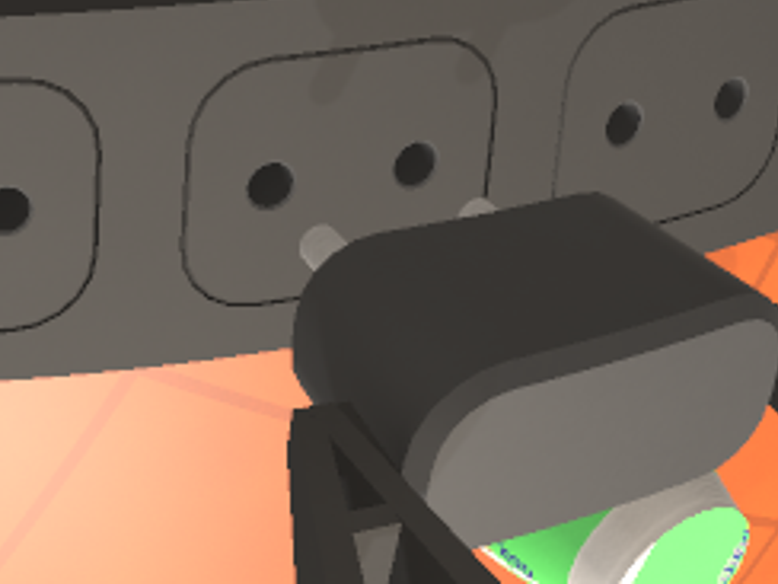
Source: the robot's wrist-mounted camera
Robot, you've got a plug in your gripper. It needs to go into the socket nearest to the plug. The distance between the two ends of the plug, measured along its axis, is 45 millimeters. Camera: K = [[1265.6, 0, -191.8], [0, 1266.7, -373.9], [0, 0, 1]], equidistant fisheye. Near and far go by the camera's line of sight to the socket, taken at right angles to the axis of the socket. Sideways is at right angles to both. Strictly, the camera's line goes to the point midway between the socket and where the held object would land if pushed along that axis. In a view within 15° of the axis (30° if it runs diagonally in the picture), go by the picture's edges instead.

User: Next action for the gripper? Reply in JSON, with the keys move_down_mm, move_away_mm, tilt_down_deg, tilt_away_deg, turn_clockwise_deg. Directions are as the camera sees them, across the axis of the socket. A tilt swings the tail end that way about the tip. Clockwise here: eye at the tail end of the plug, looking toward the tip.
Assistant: {"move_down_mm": -0.2, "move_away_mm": -0.3, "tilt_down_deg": 0, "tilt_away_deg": 0, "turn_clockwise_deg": 0}
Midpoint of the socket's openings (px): [345, 176]
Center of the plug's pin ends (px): [396, 228]
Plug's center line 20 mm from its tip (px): [479, 307]
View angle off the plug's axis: 36°
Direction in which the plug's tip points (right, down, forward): [0.01, 0.04, 1.00]
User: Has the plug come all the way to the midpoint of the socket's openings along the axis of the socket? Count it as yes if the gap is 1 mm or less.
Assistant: No
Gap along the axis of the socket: 0.0152 m
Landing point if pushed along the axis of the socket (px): [345, 178]
